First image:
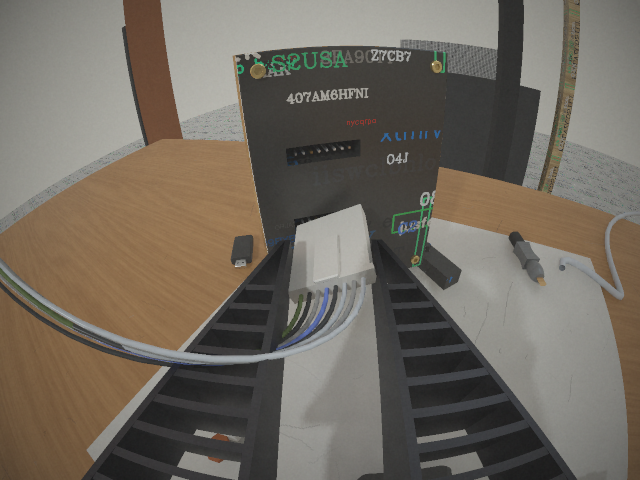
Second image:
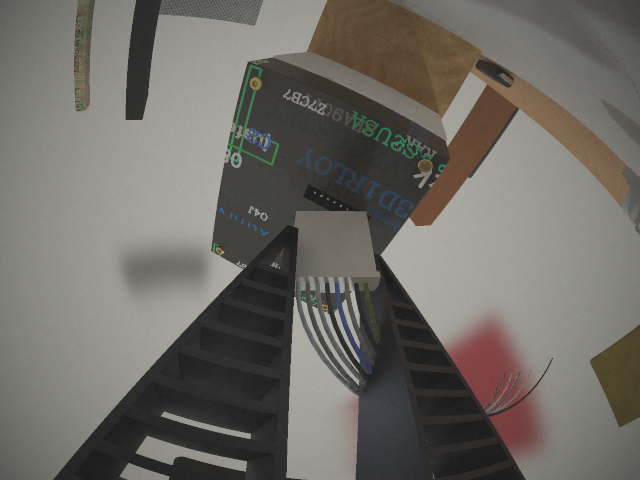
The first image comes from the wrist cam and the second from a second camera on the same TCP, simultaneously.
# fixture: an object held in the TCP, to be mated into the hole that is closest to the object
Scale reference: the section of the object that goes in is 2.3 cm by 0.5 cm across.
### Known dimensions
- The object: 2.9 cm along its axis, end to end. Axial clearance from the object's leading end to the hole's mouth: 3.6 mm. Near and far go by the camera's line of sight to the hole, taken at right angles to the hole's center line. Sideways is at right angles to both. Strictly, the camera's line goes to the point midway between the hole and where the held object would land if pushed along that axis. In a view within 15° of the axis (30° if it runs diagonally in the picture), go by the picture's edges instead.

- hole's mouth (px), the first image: [328, 220]
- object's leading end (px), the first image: [330, 220]
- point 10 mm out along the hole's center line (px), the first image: [336, 235]
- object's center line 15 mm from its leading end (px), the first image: [331, 250]
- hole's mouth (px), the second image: [336, 206]
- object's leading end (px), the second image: [331, 216]
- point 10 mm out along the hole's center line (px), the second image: [328, 222]
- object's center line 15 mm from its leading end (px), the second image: [331, 246]
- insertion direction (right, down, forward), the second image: [0.31, -0.59, 0.75]
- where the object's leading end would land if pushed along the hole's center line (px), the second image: [334, 211]
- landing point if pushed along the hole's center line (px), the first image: [327, 214]
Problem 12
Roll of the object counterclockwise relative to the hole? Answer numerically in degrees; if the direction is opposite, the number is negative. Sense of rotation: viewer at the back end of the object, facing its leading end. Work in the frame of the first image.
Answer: +21
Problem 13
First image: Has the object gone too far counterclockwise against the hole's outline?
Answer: Yes
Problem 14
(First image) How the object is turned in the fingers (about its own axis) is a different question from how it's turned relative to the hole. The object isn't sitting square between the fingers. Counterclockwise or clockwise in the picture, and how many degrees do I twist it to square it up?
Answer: Clockwise, 22°
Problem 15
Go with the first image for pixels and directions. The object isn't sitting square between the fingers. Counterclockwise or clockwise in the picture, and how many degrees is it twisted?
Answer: Counterclockwise, 22°
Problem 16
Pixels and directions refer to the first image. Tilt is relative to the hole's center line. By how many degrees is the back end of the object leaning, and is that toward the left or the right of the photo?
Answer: 16°, toward the left.
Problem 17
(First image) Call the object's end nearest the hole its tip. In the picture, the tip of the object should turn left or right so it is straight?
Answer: left
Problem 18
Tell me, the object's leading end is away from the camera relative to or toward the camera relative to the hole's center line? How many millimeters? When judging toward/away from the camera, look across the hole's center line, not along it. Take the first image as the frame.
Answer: 2 mm toward
